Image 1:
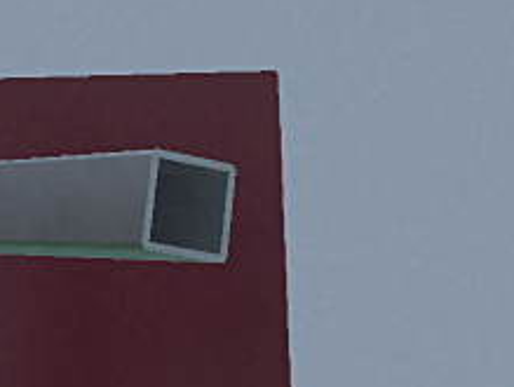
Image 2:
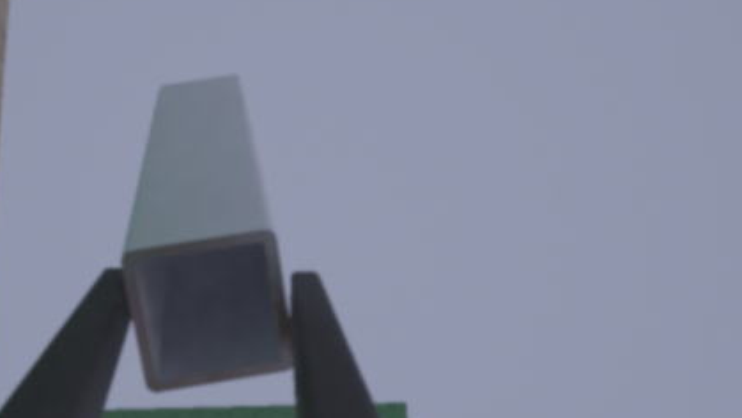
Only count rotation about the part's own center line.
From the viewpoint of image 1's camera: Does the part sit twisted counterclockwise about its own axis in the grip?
no
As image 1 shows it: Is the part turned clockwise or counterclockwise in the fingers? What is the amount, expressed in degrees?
clockwise, 9.6 deg
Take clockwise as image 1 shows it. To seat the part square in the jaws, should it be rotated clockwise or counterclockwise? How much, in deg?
counterclockwise, 9.6 deg
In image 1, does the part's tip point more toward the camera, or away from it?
toward
